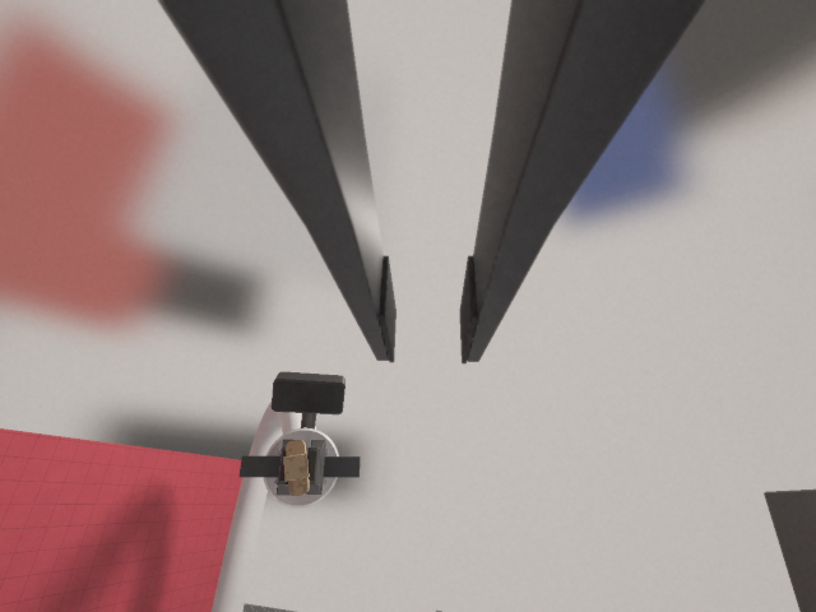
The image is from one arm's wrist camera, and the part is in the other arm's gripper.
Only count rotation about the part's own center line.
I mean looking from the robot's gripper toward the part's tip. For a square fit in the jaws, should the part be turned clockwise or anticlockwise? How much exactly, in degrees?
Anticlockwise, 11°
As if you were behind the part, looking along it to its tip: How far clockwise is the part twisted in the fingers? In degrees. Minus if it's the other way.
+11
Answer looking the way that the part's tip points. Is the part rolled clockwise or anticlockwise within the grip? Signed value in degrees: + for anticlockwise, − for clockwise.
-11
